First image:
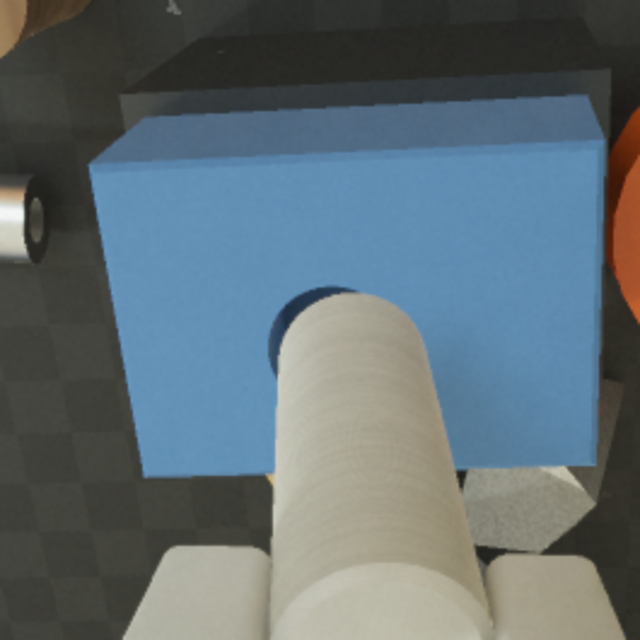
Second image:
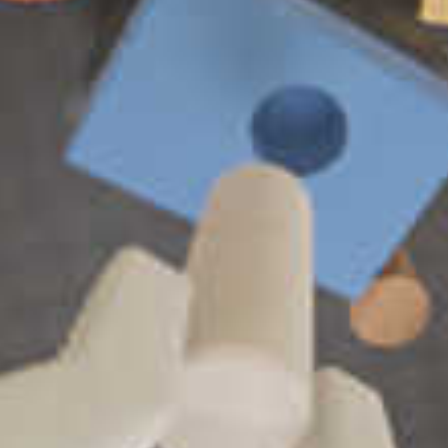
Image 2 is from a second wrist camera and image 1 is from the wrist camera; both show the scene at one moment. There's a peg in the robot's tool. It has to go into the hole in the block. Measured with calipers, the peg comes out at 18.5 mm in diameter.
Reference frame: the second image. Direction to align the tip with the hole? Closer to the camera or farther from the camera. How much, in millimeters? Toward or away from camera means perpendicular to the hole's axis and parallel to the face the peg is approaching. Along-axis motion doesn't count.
closer, 2.9 mm

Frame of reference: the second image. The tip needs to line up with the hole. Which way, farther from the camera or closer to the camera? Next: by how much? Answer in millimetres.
closer, 2.9 mm

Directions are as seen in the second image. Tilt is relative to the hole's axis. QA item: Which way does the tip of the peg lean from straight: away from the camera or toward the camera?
The tip leans 5° away from the camera.

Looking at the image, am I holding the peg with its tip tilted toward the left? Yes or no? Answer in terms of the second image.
No

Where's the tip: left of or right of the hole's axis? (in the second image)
left

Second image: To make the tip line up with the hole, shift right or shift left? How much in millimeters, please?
right, 10.4 mm
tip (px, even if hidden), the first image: [352, 361]
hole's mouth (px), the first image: [334, 352]
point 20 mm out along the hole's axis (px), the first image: [319, 404]
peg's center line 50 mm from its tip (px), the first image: [373, 562]
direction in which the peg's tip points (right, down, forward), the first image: [-0.07, -0.52, 0.85]
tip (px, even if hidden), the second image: [258, 211]
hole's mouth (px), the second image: [299, 132]
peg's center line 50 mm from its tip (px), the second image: [237, 348]
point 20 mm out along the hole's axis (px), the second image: [309, 168]
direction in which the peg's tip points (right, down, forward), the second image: [0.06, -0.47, 0.88]
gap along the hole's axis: 28.1 mm
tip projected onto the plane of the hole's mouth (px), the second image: [251, 154]
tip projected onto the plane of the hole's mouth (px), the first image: [370, 291]
